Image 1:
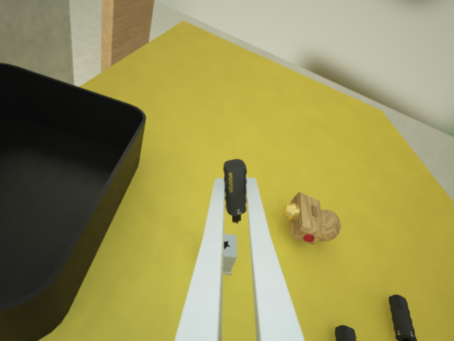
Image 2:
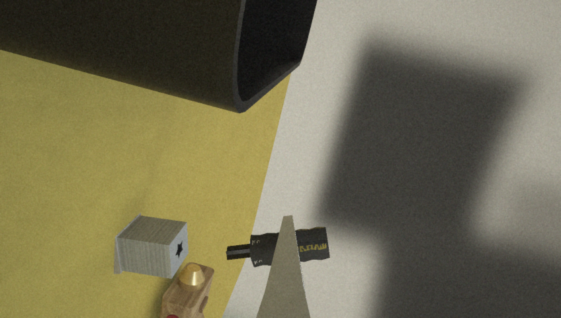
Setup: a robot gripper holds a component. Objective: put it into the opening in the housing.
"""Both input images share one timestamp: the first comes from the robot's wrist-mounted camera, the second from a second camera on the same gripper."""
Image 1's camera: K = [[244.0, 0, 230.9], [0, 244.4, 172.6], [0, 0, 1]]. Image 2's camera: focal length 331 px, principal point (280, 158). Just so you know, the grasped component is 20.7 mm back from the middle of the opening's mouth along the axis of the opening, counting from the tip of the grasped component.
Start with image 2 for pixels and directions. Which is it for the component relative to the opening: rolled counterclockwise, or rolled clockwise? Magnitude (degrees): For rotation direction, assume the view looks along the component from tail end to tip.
Unclear from this view: probably between 3° clockwise and 26° counterclockwise. I'd look again from closer, or from another side.

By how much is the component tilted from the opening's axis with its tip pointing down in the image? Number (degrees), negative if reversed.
14

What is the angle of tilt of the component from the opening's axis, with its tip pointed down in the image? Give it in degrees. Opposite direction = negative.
14

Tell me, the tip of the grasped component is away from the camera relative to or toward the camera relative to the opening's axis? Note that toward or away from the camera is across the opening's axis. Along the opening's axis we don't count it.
away

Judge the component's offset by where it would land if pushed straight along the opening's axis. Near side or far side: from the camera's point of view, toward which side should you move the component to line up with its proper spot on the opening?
Near side
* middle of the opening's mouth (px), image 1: (224, 244)
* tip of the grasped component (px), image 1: (236, 220)
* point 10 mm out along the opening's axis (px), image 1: (227, 237)
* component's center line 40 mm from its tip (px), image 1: (235, 175)
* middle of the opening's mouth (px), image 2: (179, 249)
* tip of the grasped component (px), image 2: (227, 253)
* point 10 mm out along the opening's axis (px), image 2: (200, 252)
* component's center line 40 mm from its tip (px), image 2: (310, 244)
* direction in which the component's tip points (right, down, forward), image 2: [-0.99, 0.14, 0.09]
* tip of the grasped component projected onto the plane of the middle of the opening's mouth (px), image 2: (186, 247)
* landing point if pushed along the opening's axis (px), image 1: (230, 236)
